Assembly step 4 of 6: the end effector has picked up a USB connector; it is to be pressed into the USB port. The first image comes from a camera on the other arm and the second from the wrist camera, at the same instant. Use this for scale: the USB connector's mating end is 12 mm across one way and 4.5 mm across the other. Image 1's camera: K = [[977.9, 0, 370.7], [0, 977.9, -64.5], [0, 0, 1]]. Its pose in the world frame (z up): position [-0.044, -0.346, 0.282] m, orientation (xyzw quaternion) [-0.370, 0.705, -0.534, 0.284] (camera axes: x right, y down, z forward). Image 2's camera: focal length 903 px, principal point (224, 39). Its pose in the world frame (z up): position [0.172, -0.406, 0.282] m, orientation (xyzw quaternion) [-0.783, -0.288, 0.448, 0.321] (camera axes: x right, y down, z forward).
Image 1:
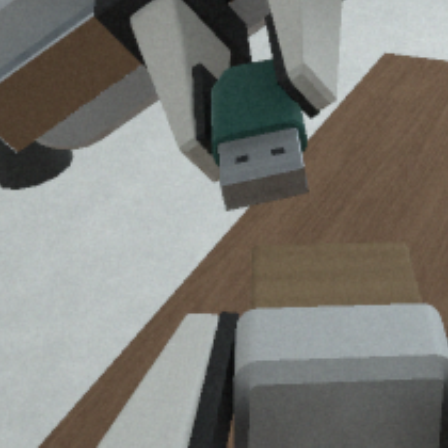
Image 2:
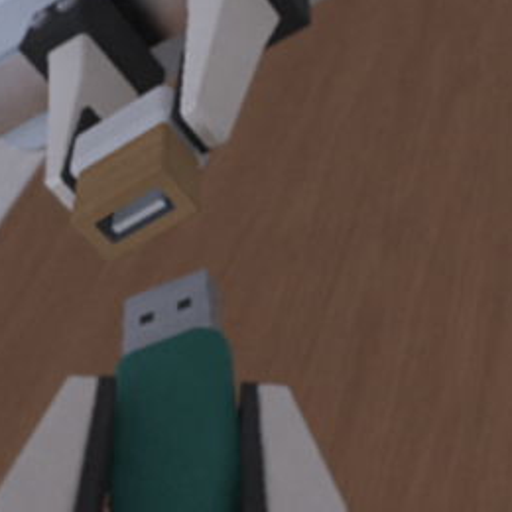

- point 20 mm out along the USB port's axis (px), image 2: (128, 305)
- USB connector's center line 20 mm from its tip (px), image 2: (174, 408)
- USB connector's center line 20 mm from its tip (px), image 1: (257, 122)
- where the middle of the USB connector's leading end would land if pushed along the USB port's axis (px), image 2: (173, 194)
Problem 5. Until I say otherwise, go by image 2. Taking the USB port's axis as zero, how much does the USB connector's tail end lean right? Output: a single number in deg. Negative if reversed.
1
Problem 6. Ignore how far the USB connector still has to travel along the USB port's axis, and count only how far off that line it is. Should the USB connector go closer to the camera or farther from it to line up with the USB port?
Farther
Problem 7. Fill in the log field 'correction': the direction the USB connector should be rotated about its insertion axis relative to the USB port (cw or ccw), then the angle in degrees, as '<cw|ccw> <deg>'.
ccw 11
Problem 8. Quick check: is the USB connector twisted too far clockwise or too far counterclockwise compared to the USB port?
clockwise
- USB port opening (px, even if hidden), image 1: (328, 282)
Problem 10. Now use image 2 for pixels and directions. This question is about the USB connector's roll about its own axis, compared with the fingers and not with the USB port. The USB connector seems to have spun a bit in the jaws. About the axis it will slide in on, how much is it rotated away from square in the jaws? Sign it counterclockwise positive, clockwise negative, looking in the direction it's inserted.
26°
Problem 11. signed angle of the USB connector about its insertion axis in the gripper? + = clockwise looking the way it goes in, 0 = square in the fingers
-26°
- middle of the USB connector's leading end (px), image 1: (265, 189)
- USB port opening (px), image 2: (135, 216)
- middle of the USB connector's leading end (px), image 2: (172, 295)
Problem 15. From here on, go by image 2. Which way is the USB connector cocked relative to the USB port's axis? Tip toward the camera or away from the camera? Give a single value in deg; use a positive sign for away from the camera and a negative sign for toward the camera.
4
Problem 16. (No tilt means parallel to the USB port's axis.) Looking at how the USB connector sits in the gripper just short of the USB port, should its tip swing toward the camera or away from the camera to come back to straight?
Its tip should swing 4° toward the camera.
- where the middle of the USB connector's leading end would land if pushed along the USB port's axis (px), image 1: (266, 284)
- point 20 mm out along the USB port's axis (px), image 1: (318, 197)
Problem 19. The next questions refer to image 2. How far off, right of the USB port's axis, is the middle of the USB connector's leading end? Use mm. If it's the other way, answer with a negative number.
5.9
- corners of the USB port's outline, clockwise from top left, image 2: (93, 224), (158, 185), (177, 207), (113, 245)
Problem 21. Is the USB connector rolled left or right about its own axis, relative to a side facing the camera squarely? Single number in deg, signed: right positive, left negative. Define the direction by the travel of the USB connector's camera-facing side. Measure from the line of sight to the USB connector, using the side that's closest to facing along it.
-23
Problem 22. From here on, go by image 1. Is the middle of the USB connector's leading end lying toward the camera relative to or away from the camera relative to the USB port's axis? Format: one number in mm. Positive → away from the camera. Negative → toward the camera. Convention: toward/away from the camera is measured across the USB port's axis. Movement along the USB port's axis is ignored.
-0.5
